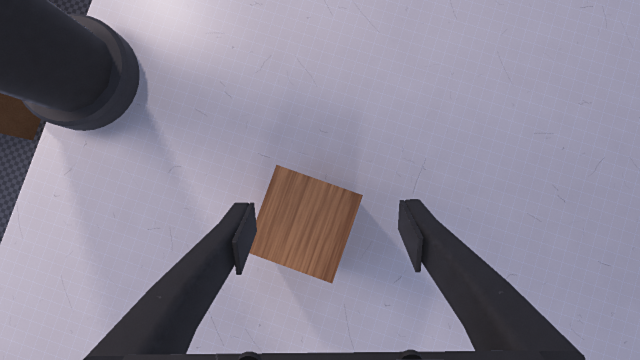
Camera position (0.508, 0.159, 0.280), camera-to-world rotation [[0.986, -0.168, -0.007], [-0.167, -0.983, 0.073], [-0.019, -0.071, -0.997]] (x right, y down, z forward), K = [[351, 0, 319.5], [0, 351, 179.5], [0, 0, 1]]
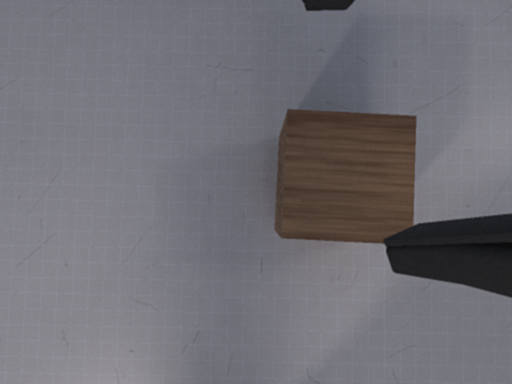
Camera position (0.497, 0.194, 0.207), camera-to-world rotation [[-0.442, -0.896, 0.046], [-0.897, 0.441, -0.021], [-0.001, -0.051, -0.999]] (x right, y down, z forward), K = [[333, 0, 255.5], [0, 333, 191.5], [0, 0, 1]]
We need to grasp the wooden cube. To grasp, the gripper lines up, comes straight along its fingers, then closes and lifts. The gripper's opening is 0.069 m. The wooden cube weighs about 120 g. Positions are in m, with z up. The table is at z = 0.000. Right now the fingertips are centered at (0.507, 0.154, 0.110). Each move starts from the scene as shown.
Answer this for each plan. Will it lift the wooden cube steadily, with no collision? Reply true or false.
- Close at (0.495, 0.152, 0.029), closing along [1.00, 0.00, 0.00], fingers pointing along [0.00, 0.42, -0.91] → false
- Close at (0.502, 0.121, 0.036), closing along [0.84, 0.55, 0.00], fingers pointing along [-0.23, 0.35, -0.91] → false
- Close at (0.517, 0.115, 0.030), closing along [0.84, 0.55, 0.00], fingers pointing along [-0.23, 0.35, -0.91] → false
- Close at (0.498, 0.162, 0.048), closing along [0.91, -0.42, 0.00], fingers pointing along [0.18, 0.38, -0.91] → true
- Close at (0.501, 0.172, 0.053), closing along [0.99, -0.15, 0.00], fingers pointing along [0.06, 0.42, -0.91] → true
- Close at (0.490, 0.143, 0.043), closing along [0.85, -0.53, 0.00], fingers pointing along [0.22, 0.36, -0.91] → true
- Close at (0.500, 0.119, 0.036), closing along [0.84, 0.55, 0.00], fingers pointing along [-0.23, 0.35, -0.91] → false
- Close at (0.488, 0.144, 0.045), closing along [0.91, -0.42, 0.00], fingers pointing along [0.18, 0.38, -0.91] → true
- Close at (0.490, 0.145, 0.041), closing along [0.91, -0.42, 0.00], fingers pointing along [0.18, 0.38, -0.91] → true
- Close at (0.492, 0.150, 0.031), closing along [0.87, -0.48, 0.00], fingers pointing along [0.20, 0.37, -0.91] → true
